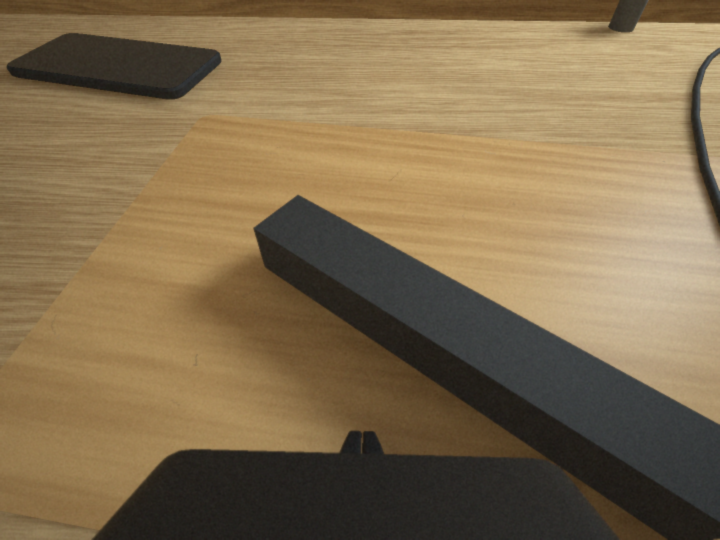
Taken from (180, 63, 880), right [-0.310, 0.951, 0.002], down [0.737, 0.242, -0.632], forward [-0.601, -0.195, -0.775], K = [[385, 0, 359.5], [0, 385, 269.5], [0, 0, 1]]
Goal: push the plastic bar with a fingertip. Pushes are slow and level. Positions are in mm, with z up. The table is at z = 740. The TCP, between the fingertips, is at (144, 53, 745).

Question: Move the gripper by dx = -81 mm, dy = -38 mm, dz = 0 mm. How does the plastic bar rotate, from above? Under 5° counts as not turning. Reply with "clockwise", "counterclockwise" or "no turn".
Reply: clockwise

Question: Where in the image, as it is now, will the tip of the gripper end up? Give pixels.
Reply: (338, 245)

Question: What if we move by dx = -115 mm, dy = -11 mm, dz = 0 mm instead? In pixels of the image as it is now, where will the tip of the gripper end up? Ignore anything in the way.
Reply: (409, 212)

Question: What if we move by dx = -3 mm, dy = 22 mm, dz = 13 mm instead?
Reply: (433, 444)

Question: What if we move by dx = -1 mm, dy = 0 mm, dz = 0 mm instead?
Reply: (362, 438)

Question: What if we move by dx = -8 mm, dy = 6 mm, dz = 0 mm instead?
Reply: (385, 422)

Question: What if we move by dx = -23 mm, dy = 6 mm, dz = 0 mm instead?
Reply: (398, 383)
